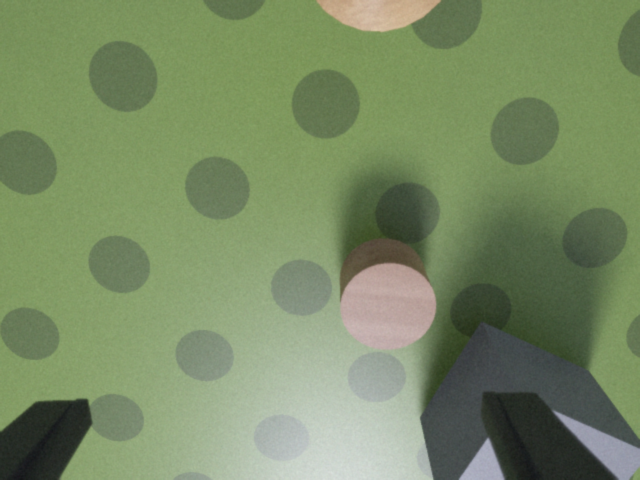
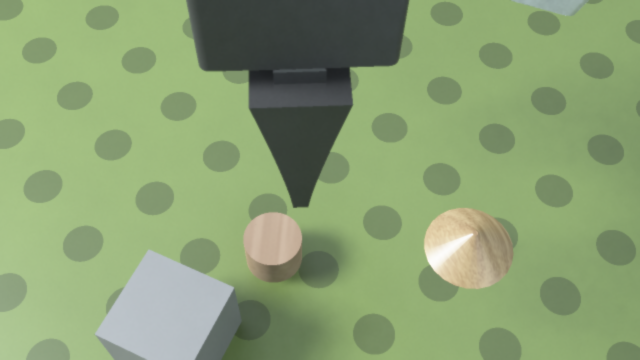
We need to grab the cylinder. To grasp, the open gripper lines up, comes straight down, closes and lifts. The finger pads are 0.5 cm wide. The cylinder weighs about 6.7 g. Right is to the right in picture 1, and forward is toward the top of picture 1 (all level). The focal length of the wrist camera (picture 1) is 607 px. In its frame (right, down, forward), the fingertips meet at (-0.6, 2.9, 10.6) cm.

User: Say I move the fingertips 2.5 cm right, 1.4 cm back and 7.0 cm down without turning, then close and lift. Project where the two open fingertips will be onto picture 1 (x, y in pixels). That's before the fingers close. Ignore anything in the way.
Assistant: (271, 307) and (506, 302)

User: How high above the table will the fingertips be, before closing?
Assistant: 1.3 cm

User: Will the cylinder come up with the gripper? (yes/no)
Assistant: yes
